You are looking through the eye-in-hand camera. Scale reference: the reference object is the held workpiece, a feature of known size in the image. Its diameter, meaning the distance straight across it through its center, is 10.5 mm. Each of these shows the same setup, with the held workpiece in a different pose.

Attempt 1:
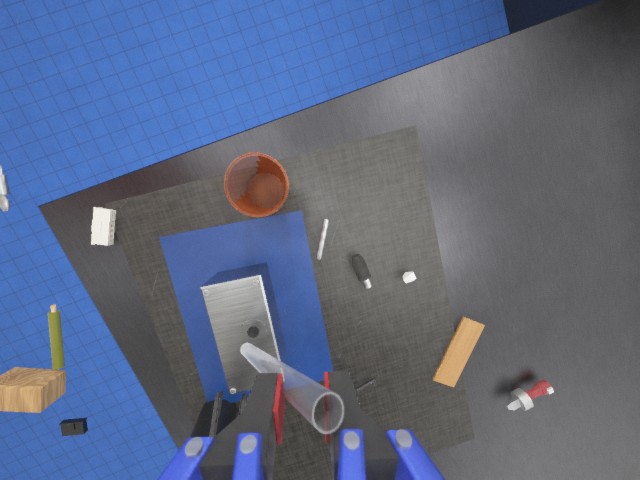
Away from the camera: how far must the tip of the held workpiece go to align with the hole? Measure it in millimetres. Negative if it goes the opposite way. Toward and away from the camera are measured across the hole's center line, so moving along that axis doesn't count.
-2.5
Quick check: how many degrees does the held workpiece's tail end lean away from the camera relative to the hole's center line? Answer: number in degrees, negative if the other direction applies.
-29
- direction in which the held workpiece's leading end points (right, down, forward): [-0.41, 0.28, 0.87]

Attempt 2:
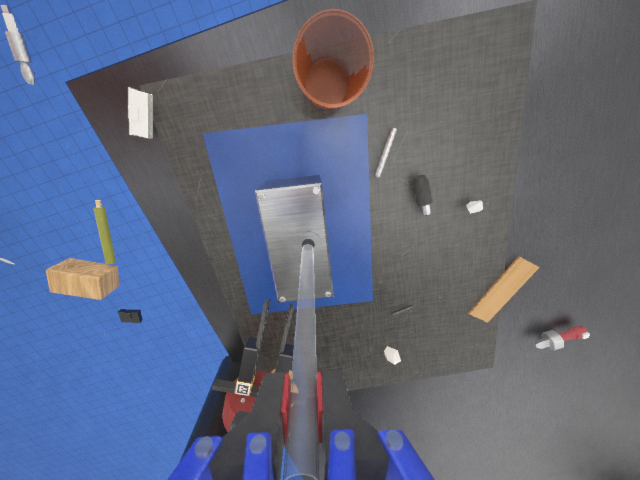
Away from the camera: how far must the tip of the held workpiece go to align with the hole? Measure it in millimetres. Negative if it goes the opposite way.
-2.3
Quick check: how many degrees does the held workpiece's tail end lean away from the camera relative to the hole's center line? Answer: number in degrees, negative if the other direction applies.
0
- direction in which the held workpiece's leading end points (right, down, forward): [-0.03, -0.38, 0.93]

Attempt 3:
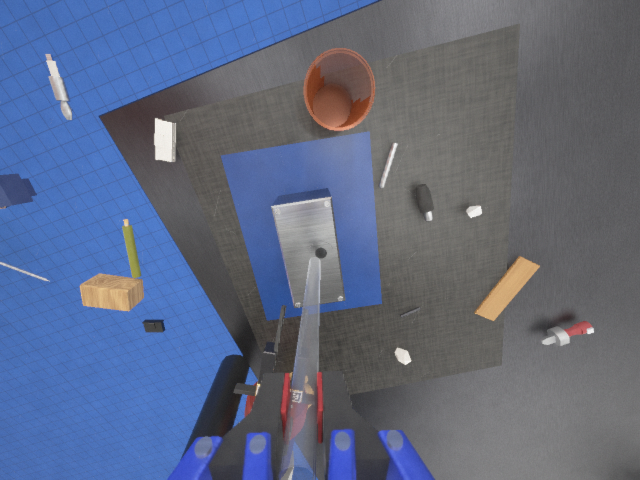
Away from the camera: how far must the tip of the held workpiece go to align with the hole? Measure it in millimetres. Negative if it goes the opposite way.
0.4
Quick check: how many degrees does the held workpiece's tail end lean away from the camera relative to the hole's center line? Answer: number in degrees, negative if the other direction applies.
-4
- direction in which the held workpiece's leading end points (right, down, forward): [0.01, -0.29, 0.96]

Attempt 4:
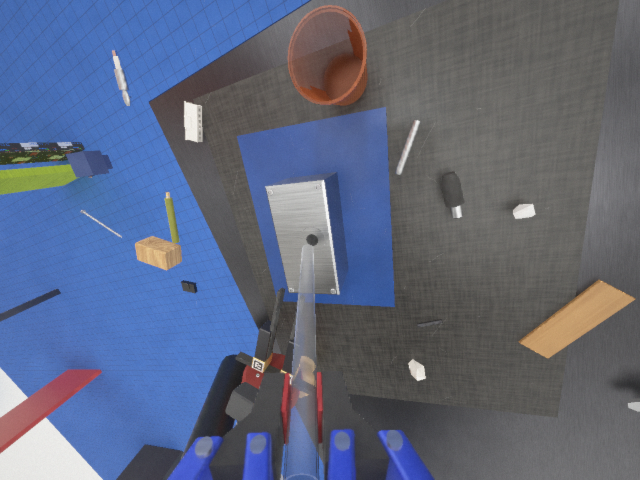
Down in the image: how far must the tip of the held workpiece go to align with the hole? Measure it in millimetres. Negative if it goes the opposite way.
-3.6
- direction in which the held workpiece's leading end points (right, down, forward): [-0.03, -0.38, 0.93]

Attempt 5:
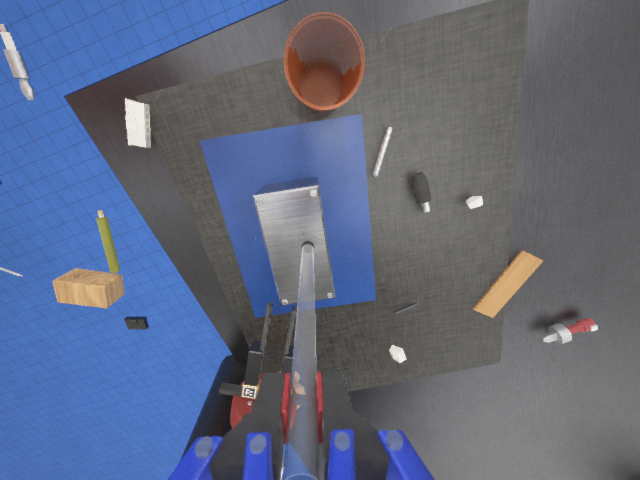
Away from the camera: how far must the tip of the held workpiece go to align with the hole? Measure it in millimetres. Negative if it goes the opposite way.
0.0
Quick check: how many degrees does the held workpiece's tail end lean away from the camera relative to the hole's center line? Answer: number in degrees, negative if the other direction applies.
0
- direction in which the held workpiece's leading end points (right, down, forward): [-0.03, -0.38, 0.93]

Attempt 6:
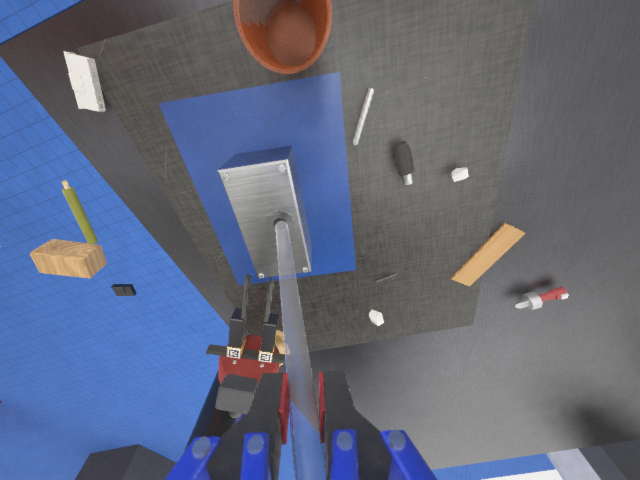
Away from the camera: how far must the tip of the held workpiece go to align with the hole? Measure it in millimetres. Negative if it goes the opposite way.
4.8
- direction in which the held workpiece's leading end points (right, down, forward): [-0.19, -0.53, 0.83]

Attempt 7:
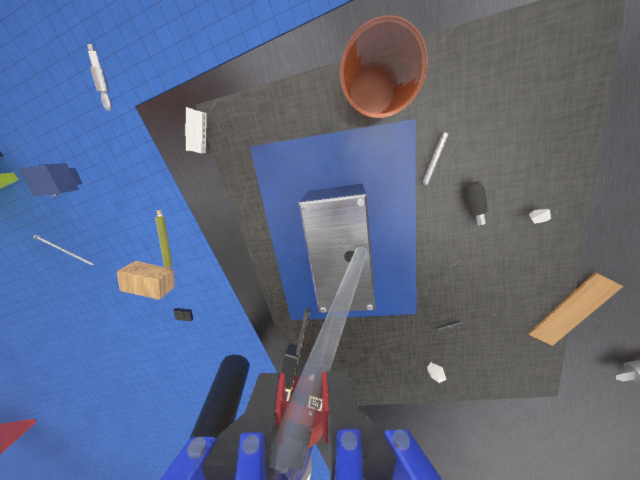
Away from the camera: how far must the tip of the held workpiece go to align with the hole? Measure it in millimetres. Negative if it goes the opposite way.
5.1
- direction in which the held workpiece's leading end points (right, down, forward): [0.30, -0.36, 0.88]
